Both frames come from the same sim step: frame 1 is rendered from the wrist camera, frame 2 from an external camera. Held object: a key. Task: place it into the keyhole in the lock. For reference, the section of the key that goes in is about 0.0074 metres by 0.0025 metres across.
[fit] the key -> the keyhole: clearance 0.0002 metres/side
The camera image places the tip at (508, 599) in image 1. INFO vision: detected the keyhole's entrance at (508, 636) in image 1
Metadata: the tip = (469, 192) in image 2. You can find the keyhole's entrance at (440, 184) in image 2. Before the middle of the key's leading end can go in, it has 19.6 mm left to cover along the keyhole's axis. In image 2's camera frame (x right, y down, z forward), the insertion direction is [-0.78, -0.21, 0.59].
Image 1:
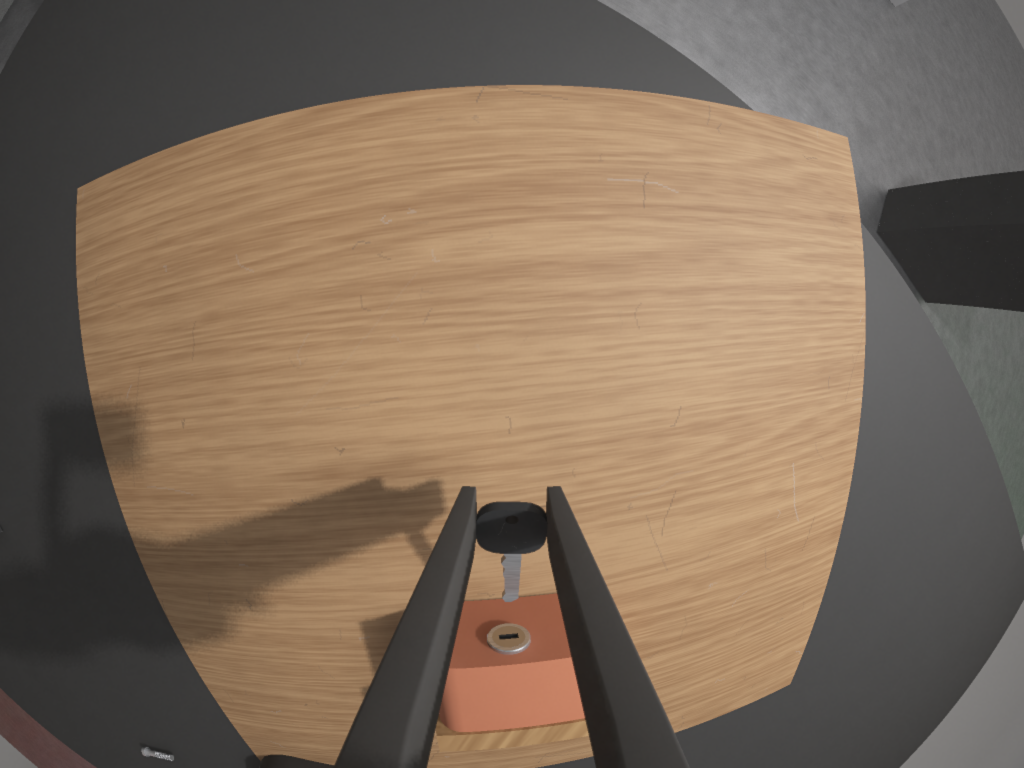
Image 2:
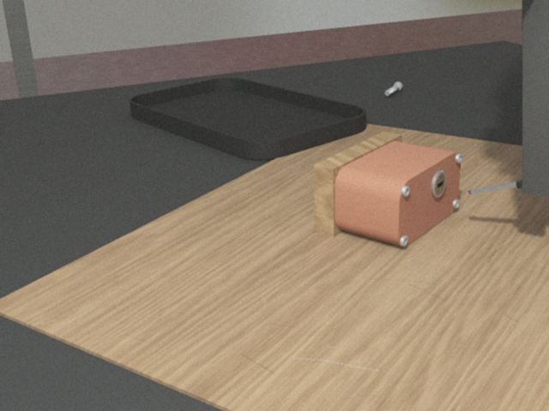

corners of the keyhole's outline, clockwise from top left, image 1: (498, 634), (517, 633), (518, 638), (499, 639)
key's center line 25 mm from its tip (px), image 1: (509, 563)
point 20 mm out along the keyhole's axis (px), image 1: (508, 599)
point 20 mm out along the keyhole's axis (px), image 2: (470, 190)
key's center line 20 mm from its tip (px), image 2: (499, 187)
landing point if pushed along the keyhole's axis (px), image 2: (440, 185)
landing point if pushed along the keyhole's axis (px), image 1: (508, 635)

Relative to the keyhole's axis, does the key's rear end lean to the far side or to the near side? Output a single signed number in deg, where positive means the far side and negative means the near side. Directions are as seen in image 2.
-8

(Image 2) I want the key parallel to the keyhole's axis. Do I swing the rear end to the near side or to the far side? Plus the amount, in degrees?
8° to the far side

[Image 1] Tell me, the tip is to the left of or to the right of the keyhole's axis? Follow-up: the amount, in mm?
0 mm

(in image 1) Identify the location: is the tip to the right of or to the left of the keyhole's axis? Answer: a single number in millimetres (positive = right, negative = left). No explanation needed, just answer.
0
